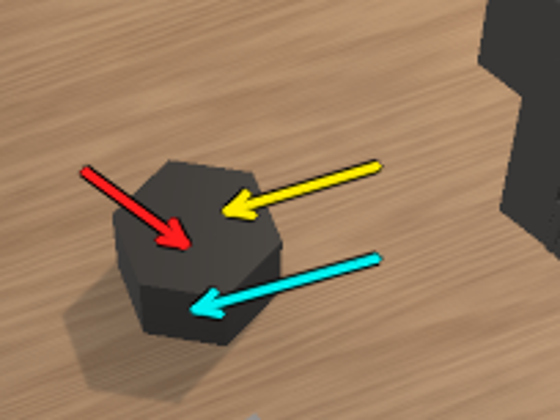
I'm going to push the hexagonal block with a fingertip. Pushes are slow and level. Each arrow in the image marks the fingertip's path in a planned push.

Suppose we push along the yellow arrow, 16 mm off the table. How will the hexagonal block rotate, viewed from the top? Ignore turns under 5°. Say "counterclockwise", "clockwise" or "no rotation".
counterclockwise

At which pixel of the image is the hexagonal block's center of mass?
[197, 253]

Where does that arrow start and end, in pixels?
From [376, 166] to [228, 210]
